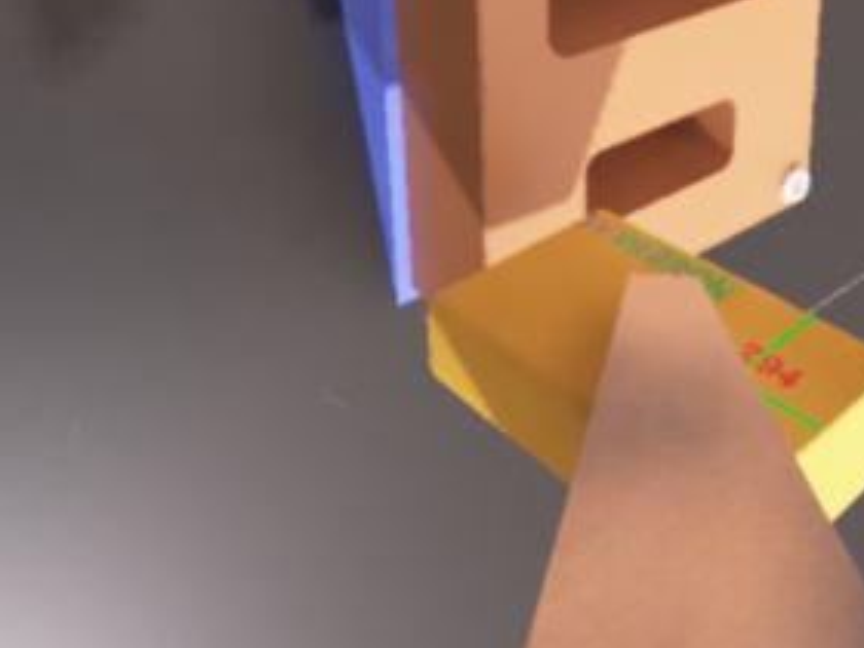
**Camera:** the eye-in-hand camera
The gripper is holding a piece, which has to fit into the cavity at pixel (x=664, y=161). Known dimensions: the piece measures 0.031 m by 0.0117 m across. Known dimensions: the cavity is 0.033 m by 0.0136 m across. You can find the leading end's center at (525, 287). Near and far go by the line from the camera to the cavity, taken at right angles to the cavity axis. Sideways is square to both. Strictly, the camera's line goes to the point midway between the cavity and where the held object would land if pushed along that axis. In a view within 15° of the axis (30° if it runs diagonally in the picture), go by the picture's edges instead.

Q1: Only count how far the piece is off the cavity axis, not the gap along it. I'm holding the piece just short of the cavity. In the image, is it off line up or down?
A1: down
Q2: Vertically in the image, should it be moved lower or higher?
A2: Higher
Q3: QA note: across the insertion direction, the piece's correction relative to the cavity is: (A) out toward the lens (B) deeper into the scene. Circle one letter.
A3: B
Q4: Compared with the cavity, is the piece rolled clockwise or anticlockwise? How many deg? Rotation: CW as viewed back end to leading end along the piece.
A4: 1 degree clockwise
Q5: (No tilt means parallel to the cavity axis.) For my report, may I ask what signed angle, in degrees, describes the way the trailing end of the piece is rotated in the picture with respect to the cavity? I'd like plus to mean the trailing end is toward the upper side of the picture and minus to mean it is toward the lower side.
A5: +5°
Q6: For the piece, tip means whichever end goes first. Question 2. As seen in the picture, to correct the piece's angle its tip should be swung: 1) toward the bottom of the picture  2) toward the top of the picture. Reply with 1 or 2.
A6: 2
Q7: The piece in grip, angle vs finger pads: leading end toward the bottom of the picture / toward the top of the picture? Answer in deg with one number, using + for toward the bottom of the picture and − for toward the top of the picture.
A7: 3
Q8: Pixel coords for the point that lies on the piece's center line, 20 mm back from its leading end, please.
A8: (637, 359)
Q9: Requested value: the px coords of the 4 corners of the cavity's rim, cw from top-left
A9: (584, 156), (736, 93), (733, 166), (584, 236)
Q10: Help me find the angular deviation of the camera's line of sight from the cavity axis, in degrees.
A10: 52
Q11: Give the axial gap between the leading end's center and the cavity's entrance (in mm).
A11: 11.7
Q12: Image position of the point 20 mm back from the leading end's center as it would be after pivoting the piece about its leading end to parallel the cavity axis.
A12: (628, 373)
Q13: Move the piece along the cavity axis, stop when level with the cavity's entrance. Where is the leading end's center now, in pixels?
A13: (475, 245)
